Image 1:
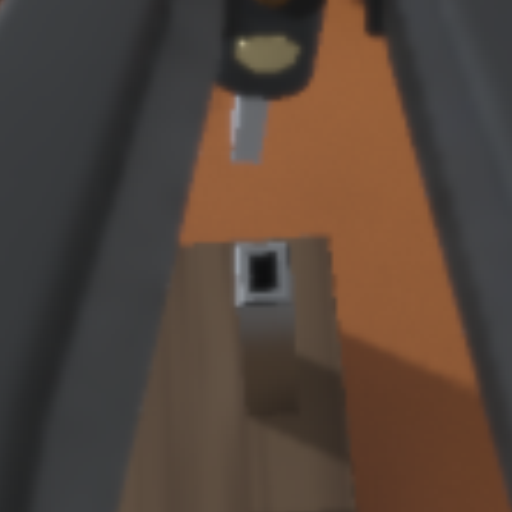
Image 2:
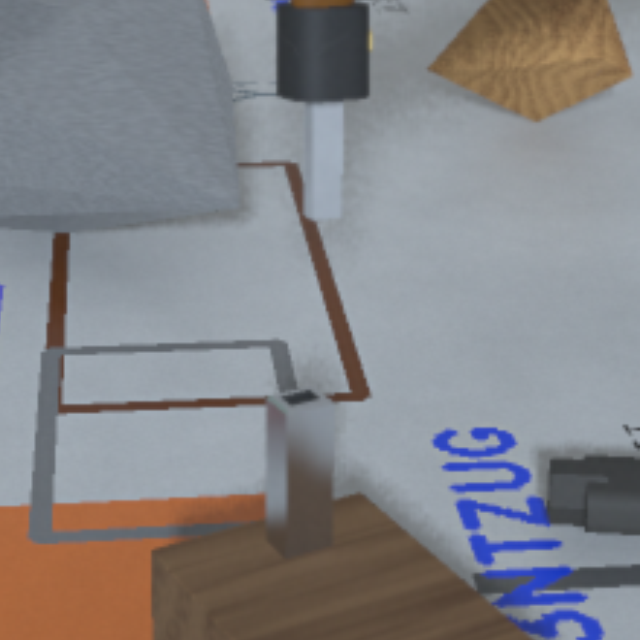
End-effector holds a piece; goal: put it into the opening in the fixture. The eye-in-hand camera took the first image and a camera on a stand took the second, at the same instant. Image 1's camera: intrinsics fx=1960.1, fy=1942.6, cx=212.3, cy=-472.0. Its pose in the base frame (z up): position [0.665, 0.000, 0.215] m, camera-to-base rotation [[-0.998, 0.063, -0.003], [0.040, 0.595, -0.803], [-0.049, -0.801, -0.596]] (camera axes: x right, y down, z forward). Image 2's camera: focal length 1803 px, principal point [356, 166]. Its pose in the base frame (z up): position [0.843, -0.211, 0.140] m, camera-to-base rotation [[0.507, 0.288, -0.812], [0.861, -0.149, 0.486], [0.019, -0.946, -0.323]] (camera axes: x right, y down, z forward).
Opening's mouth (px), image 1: [263, 272]
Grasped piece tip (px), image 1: [245, 144]
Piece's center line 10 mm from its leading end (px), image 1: [255, 80]
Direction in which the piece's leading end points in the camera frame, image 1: [-0.07, 0.77, 0.63]
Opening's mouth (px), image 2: [300, 397]
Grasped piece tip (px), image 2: [323, 217]
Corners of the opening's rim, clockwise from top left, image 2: [280, 396], [309, 390], [320, 398], [291, 405]
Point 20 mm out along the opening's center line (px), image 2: [301, 249]
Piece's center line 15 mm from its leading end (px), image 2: [323, 94]
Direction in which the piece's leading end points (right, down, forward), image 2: [0.00, 0.98, 0.20]
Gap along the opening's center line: 24.1 mm
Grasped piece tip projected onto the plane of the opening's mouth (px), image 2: [320, 396]
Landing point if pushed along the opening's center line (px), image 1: [255, 294]

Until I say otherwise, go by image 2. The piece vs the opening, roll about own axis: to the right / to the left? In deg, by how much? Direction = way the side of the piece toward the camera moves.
Can't tell exactly from this view: probably between 18.0 degrees left and 10.0 degrees right. I'd look again from closer, or from another side.

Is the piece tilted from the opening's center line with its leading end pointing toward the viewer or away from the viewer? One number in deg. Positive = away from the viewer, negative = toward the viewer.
-7.5

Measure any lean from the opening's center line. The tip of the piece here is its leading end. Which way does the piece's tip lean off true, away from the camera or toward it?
Toward

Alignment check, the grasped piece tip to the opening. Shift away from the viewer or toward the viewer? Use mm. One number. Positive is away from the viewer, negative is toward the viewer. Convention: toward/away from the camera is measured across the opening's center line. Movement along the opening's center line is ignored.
-0.3

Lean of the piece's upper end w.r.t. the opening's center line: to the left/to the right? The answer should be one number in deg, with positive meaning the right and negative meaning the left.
-0.8

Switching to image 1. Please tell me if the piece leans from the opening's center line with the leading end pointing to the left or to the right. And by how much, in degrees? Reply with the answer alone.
6.9 degrees left

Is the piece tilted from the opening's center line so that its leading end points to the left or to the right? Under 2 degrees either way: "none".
Left

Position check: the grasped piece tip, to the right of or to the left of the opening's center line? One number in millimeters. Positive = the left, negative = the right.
1.0
